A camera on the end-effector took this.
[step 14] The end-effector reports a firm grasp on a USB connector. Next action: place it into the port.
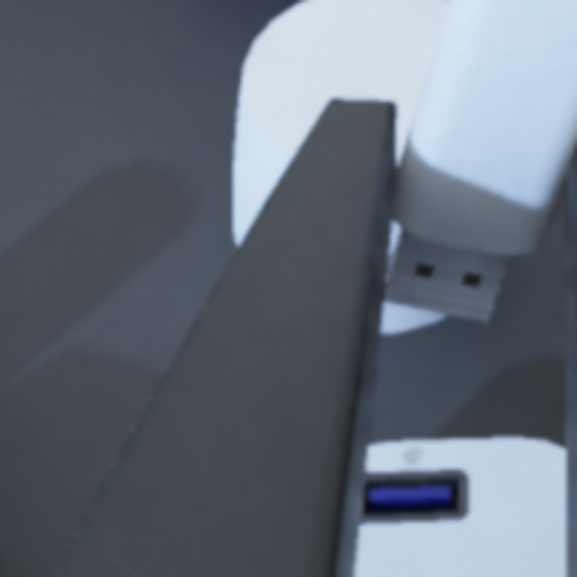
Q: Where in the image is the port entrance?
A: (410, 496)

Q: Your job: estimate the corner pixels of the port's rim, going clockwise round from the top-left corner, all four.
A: (359, 480), (460, 476), (461, 512), (358, 516)

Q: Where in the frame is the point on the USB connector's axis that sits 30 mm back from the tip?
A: (509, 85)

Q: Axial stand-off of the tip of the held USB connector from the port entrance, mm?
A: 32.4 mm

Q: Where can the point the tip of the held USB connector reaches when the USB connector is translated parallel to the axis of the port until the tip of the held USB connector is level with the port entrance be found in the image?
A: (428, 462)

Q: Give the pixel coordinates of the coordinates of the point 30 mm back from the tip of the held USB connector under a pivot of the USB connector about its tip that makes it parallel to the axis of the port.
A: (444, 110)

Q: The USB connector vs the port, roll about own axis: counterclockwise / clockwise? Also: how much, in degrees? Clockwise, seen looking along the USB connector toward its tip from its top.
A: clockwise, 4°

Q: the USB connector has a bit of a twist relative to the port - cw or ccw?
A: cw

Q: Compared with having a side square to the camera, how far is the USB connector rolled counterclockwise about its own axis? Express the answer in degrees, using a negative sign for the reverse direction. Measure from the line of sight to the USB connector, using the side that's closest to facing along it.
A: 11

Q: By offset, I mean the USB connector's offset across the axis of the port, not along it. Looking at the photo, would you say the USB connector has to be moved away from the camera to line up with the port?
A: No

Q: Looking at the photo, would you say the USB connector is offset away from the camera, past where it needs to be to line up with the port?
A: Yes

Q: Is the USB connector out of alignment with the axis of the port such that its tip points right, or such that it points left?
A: left

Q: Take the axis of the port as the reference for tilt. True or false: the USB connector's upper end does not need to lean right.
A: true

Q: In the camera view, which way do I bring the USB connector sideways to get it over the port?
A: To the left

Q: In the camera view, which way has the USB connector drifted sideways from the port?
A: To the right

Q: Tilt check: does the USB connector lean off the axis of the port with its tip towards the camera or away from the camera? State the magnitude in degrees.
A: towards, 9°

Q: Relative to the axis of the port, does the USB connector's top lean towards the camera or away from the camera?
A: away
